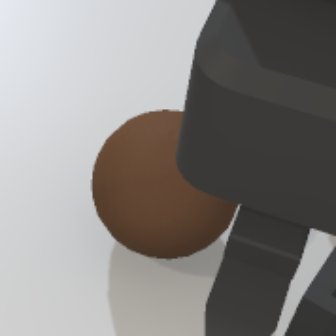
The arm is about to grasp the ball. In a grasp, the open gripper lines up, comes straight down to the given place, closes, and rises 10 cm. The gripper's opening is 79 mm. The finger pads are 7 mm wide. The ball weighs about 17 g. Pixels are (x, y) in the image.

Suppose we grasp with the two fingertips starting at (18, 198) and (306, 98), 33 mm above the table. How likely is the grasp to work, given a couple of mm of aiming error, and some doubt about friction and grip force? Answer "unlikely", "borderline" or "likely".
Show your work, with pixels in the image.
Way in: clear.
The fingers overlap it by 5 mm from their tips.
They meet a corner or a slope.
That's too steep for friction to hold.
Answer: unlikely
